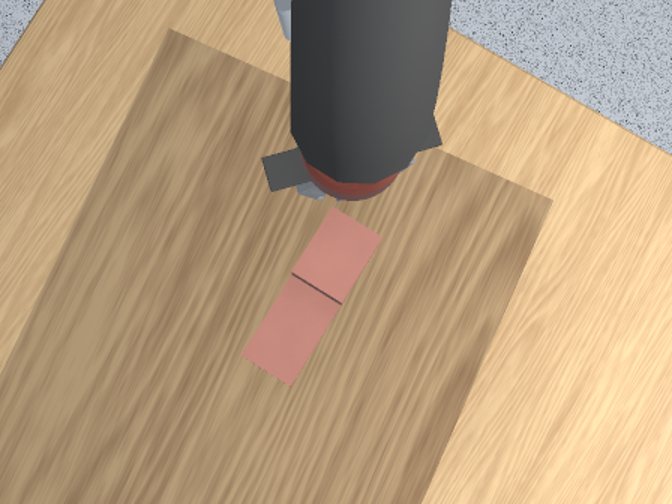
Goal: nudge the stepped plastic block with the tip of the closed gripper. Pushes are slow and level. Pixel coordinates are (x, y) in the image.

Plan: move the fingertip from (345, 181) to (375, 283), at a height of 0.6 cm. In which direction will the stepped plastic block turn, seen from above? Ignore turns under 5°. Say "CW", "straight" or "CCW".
CW
